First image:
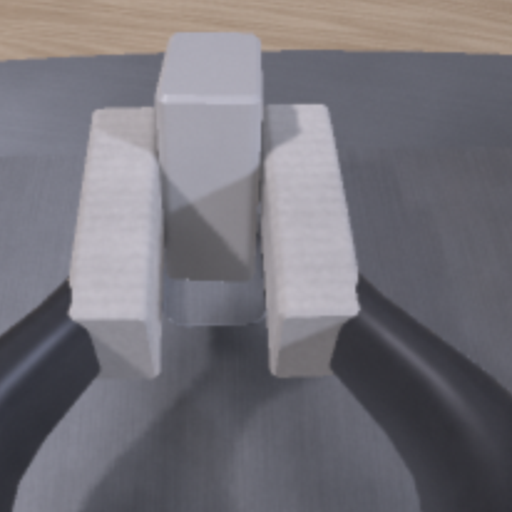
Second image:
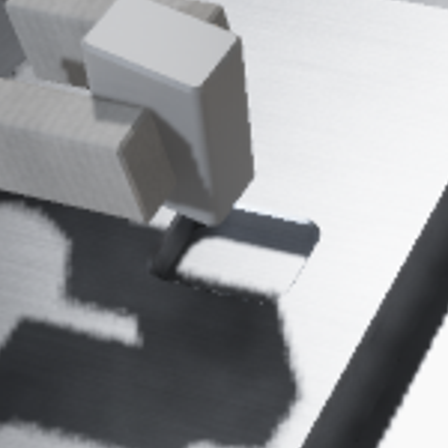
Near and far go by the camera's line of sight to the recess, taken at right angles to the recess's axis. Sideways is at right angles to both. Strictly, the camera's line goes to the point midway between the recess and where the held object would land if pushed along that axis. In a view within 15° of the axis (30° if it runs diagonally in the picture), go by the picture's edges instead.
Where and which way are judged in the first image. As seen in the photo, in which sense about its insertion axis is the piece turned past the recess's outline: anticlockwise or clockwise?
clockwise
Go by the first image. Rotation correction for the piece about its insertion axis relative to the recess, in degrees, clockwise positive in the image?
-4
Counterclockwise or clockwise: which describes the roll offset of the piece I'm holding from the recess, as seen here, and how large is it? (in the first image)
Clockwise, 4°.
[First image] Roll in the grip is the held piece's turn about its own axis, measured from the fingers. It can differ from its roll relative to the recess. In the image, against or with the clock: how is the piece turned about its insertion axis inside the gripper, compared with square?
with the clock
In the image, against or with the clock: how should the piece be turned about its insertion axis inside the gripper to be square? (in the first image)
against the clock
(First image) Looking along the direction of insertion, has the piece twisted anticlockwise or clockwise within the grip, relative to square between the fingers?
clockwise
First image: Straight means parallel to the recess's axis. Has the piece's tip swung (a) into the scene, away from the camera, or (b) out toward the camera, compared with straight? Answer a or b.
b
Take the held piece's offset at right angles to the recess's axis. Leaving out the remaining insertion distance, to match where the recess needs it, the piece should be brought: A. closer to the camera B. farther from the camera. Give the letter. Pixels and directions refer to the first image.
B
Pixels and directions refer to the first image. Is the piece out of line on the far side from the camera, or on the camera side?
On the camera side, 5 mm.
